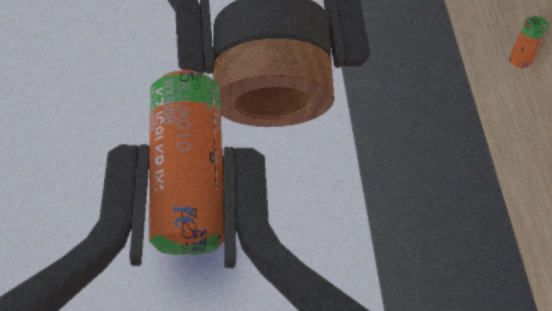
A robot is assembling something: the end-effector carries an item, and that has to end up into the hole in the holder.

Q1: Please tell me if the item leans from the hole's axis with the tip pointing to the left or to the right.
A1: Left
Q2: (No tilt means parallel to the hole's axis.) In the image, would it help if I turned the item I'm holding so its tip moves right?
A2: Yes
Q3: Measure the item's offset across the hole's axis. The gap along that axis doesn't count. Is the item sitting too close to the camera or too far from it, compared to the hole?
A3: Too close
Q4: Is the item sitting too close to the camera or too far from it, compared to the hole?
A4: Too close
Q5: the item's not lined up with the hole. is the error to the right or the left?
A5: to the left
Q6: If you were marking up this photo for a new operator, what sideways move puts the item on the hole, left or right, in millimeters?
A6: Right, 21.0 mm
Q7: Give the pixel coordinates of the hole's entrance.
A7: [272, 104]
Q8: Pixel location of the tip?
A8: [184, 82]
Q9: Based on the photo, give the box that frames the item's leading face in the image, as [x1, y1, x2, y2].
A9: [158, 70, 210, 93]
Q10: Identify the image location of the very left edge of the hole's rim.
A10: [237, 104]
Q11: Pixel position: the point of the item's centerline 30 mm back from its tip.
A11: [186, 209]
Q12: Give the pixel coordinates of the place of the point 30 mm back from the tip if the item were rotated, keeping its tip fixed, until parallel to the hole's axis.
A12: [180, 209]
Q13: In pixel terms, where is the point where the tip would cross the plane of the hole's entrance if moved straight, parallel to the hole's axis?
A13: [184, 80]
